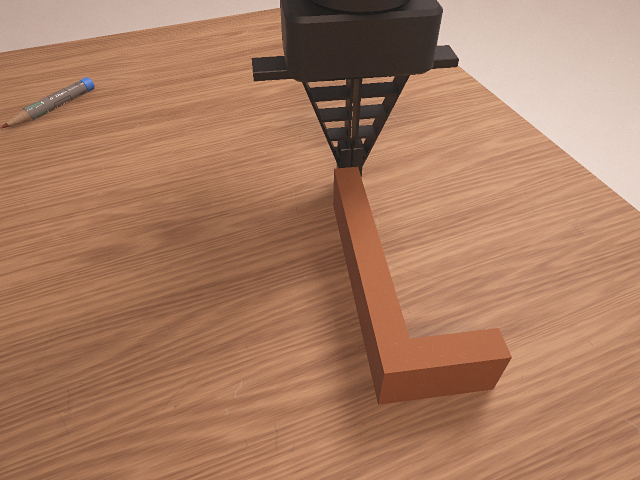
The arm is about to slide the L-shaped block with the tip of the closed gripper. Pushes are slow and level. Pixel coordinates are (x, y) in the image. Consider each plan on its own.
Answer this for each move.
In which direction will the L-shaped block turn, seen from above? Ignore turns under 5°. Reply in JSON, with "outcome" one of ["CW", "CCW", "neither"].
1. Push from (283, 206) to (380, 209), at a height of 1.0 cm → {"outcome": "CW"}
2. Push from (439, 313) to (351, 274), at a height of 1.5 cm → {"outcome": "neither"}
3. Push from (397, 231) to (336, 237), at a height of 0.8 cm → {"outcome": "CCW"}
